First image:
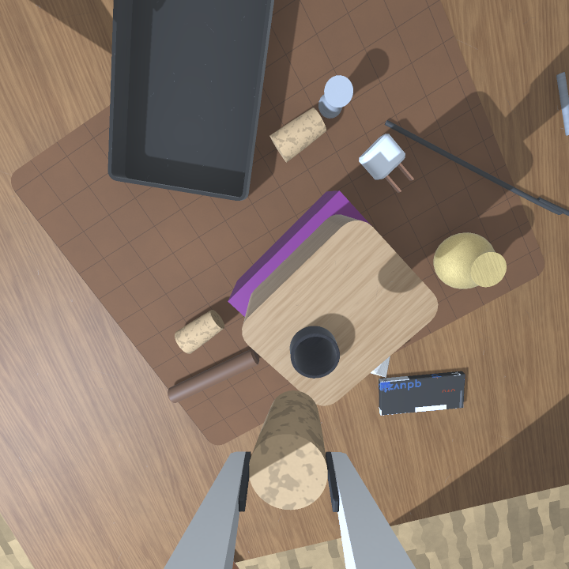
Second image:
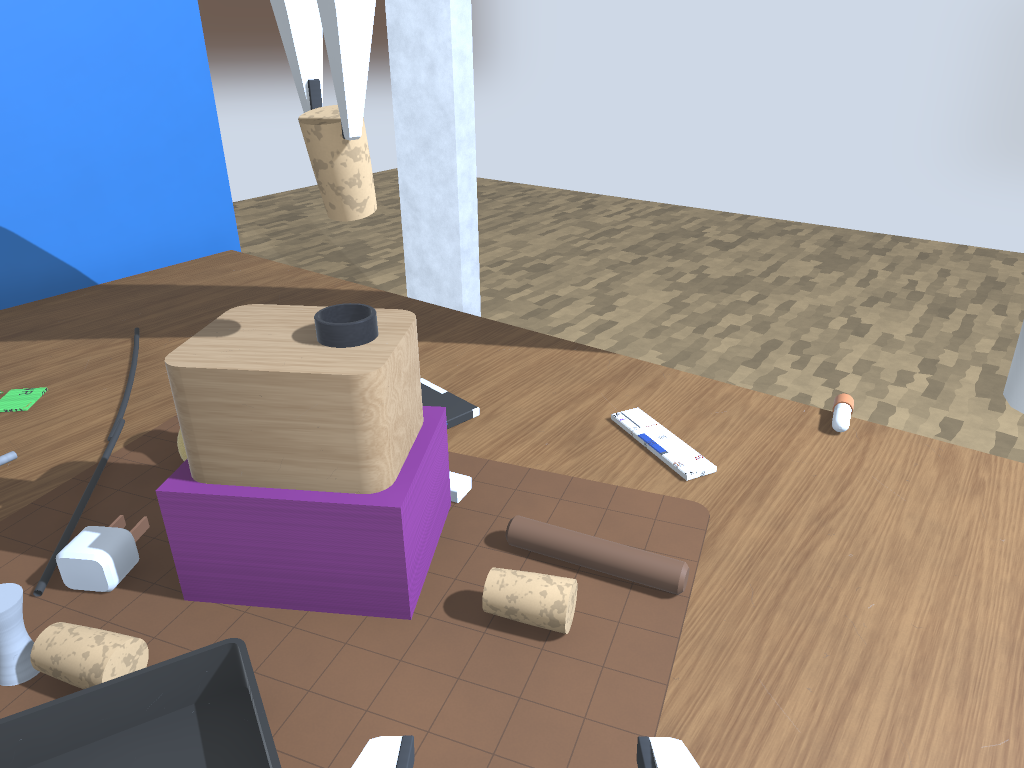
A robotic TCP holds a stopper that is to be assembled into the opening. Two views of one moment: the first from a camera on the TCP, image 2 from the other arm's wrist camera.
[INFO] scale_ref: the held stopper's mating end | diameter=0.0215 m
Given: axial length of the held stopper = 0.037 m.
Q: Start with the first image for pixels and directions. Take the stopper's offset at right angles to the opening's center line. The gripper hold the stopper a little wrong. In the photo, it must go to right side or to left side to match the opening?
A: Right side
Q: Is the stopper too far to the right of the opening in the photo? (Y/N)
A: N
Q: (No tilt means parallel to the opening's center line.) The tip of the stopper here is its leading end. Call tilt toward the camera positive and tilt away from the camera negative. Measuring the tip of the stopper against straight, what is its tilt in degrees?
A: -11°
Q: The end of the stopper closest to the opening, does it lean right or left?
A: It leans right.
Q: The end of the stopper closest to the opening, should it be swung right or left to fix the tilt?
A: It should be swung left.
